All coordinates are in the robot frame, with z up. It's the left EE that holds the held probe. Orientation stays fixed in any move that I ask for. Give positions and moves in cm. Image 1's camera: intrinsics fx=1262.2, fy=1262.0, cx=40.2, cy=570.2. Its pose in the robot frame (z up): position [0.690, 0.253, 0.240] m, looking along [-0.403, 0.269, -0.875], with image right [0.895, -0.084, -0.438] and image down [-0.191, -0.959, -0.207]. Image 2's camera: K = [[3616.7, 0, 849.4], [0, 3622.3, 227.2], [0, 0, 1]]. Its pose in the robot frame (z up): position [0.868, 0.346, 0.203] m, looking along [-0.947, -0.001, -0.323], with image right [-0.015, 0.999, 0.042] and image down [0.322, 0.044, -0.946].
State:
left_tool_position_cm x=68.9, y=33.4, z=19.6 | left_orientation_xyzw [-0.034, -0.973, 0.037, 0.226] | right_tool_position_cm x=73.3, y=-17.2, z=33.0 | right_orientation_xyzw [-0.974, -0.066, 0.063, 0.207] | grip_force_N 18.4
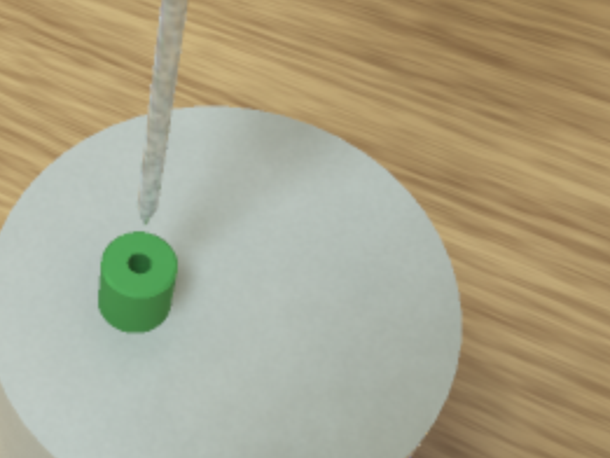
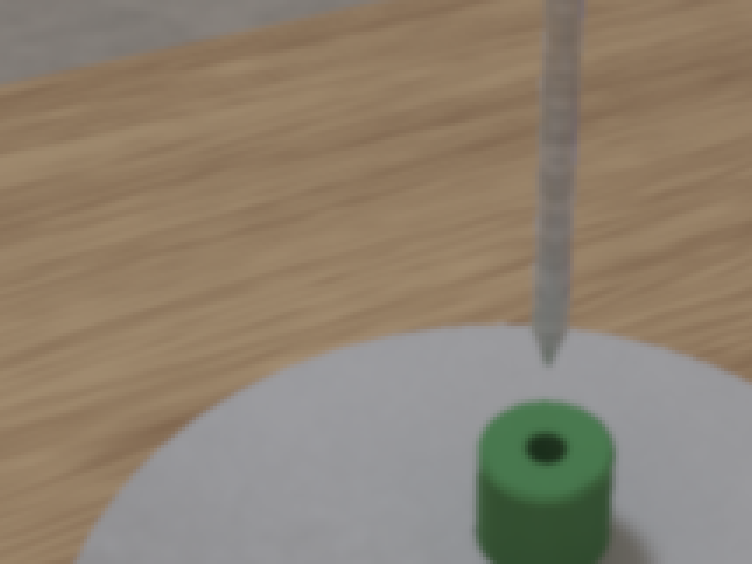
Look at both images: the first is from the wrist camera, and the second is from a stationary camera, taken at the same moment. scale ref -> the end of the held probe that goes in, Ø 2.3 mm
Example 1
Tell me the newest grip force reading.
18.4 N
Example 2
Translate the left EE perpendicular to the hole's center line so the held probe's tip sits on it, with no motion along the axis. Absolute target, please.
x=68.9, y=33.4, z=19.6
